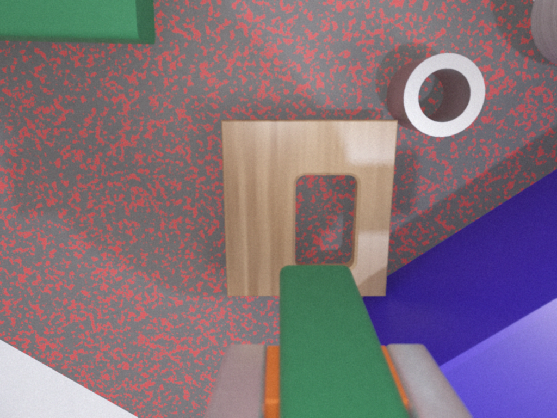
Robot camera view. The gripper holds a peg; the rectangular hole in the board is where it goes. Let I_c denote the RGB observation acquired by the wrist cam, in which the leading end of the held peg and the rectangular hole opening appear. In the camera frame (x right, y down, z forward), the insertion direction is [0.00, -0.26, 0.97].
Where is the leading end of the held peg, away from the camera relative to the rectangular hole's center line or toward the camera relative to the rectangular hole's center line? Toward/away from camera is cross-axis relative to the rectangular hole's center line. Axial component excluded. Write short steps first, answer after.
Tip at [314, 319], rectangular hole at [325, 224]
Gap along the axis ≈ 32.3 mm
Pushed straight in, it lands at [307, 272]
Its miss has a component of 42.5 px away from the camera
Scale that way ≈ 2.79 px/mm
Offset = 42.5 / 2.79 = 15.2 mm
Final answer: Away
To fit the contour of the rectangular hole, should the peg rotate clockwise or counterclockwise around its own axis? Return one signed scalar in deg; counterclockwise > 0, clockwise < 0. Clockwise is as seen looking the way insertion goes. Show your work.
Across its tip, its midline runs from [279, 319] to [349, 319]
Matched to the rectangular hole, that would run from [279, 319] to [349, 319]
So it's rolled about 0°
Final answer: 0
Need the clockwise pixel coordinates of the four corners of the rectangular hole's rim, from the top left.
[296, 175], [358, 175], [354, 270], [295, 270]
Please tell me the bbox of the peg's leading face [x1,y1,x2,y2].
[279, 264, 352, 370]
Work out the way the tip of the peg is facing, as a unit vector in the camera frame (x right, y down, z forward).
[0.00, -0.26, 0.97]
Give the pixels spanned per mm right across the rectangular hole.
3.0
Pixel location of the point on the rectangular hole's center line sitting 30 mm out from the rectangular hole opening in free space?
[337, 256]
